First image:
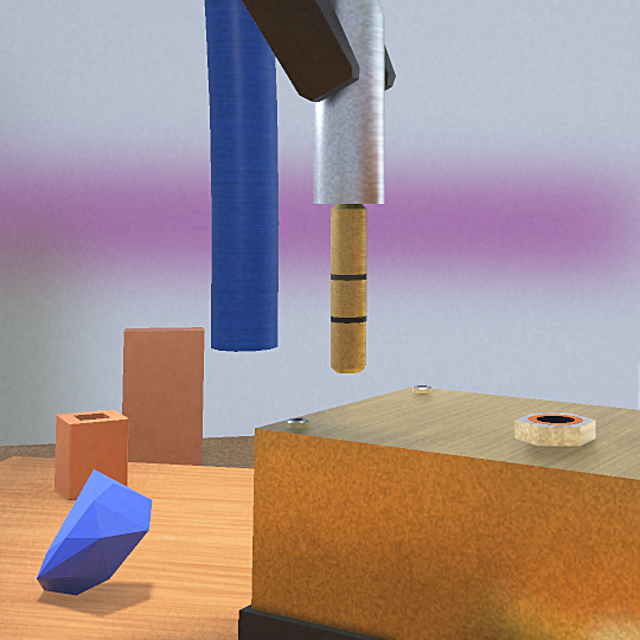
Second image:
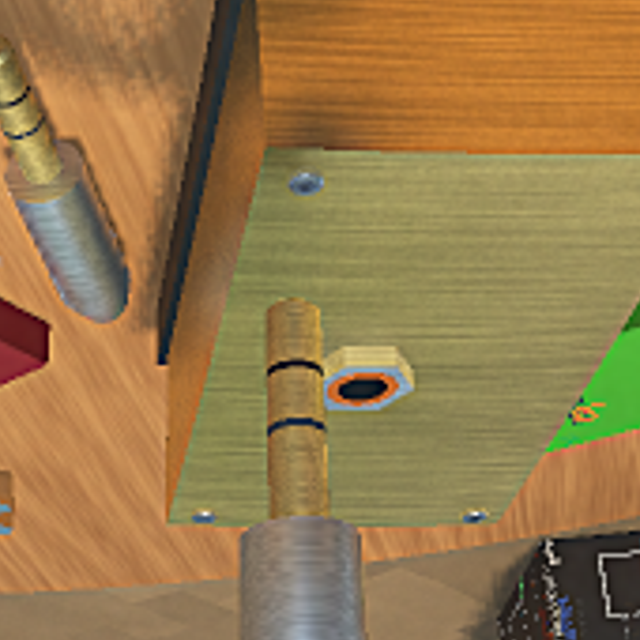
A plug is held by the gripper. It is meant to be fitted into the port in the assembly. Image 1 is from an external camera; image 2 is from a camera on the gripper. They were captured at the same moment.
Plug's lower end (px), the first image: (348, 371)
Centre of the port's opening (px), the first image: (555, 419)
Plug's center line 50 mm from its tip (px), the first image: (349, 91)
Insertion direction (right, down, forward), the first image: [-0.02, 1.00, -0.02]
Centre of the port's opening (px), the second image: (362, 389)
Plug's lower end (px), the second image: (292, 307)
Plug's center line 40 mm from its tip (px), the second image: (302, 624)
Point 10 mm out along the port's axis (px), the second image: (368, 452)
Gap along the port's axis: 0.77 cm
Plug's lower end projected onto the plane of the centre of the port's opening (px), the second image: (288, 254)
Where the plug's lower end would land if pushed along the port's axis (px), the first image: (347, 414)
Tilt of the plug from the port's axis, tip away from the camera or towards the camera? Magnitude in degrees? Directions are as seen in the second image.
0 degrees
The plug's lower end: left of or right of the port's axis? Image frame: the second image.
Left
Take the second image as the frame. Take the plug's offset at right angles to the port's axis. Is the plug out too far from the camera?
No
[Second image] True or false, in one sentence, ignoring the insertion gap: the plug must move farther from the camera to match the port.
True, it must move farther from the camera.
